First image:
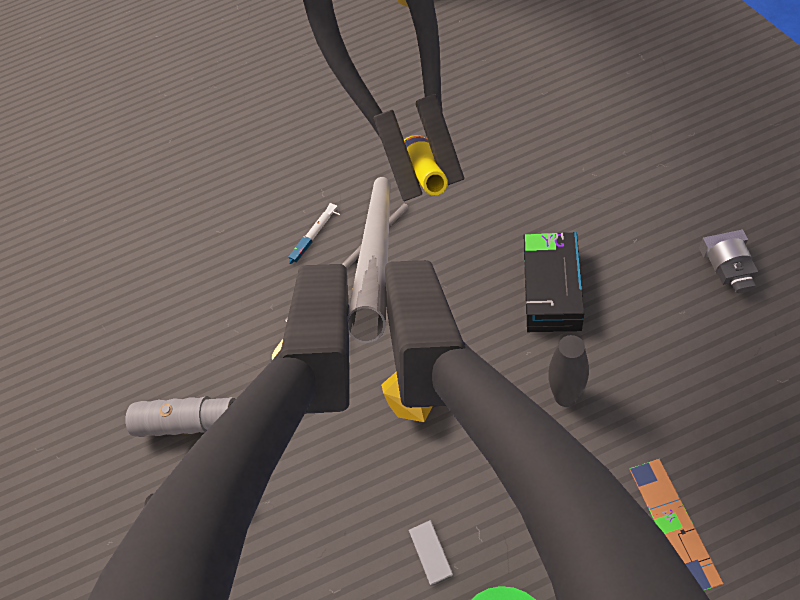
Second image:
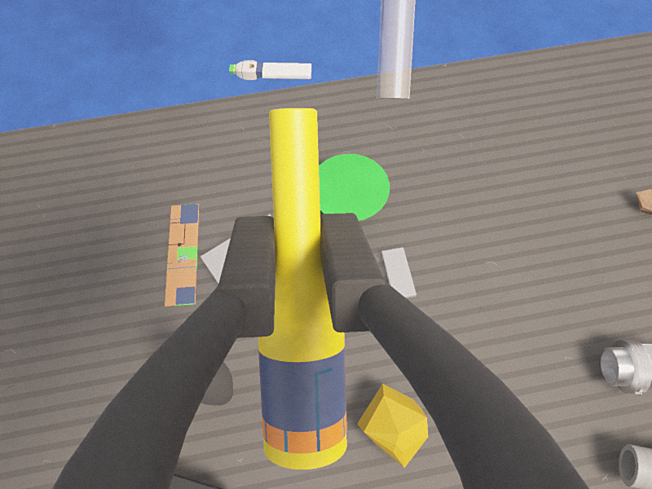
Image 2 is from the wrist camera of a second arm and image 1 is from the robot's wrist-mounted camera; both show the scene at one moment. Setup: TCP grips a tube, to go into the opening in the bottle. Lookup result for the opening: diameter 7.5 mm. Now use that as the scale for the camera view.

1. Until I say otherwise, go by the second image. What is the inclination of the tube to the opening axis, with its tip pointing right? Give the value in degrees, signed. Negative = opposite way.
-3

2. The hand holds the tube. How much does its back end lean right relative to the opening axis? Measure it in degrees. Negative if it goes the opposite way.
3

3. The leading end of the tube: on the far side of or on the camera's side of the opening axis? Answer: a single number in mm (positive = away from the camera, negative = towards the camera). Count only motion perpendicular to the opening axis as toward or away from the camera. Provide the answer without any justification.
-4.9

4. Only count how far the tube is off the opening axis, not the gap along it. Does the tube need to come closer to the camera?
No.
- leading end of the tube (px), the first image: (382, 185)
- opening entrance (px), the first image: (435, 183)
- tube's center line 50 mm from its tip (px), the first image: (379, 207)
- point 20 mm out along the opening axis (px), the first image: (441, 193)
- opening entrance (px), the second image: (292, 110)
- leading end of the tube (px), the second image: (392, 98)
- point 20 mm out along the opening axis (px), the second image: (289, 13)
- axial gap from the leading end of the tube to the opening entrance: 1.4 mm
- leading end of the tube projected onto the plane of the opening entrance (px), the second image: (393, 105)
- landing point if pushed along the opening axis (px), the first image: (381, 184)
